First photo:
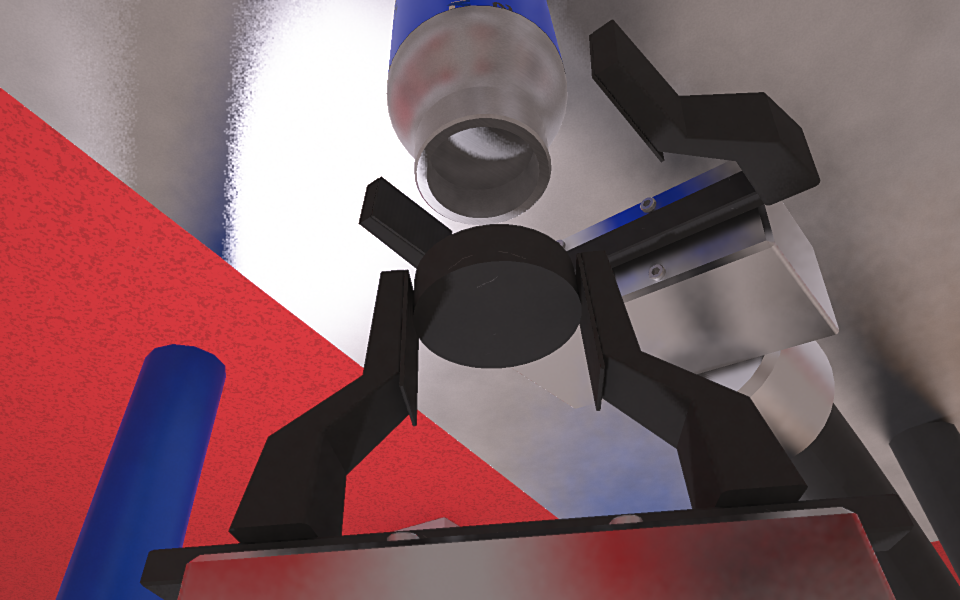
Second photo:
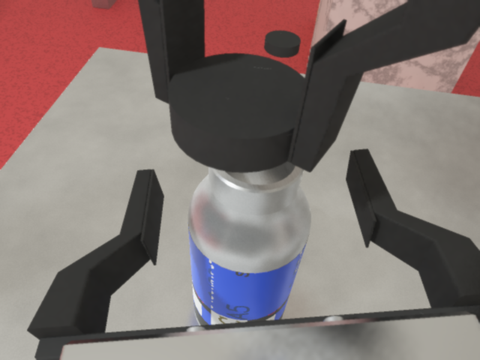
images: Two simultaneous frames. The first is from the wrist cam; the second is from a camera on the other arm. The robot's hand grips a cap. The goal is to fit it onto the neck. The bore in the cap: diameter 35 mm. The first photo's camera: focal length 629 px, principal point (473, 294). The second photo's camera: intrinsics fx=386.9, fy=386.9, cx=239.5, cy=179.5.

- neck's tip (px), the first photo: (483, 175)
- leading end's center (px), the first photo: (494, 282)
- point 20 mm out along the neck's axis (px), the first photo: (487, 231)
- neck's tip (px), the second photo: (257, 155)
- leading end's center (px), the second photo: (239, 125)
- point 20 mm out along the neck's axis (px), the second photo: (262, 108)
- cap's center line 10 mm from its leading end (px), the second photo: (241, 95)
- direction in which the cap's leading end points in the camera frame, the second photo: [-0.06, 0.68, 0.73]
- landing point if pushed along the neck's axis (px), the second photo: (235, 179)
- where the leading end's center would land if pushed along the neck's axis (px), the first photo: (488, 218)
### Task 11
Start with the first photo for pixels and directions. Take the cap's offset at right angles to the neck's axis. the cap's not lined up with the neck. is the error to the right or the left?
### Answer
to the right
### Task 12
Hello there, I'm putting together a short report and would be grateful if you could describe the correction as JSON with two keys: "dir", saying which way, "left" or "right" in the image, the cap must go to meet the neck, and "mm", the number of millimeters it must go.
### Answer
{"dir": "left", "mm": 0.6}
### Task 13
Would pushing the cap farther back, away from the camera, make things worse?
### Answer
Yes
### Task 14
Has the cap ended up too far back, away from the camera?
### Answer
Yes
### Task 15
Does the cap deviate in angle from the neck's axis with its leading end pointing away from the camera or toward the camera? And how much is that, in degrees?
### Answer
0 deg
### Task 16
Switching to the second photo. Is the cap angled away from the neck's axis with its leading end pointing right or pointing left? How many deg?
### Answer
0 deg
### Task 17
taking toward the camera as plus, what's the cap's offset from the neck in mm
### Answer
+12.6 mm
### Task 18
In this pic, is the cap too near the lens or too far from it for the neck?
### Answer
Too near
